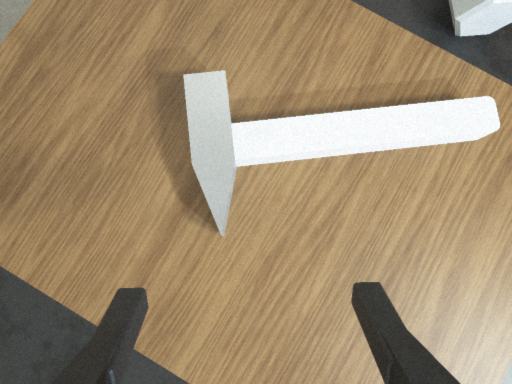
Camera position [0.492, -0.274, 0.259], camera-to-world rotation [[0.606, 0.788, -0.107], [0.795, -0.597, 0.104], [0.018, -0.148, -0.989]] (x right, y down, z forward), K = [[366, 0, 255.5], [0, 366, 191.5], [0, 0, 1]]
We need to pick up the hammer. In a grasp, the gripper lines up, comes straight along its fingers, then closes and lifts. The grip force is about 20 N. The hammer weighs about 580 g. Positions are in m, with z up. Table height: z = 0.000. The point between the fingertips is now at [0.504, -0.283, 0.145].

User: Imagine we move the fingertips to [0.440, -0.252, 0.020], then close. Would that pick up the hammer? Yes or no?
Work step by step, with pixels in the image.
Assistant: Open fingertips: [181, 165] and [274, 163]
Their height above the table: 0.020 m
Way in: clear.
The fingers overlap it by 0.011 m from their tips.
Width at the pads: 0.027 m
Once gripped, the pads press on it about 10° from head-on.
Weight: about 580 g
Center of mass: [228, 140]
The pads can hold that.
Answer: Yes

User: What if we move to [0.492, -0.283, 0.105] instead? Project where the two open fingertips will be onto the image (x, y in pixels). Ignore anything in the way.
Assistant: [157, 260] and [306, 257]

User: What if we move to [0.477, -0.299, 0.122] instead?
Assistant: [84, 257] and [254, 254]
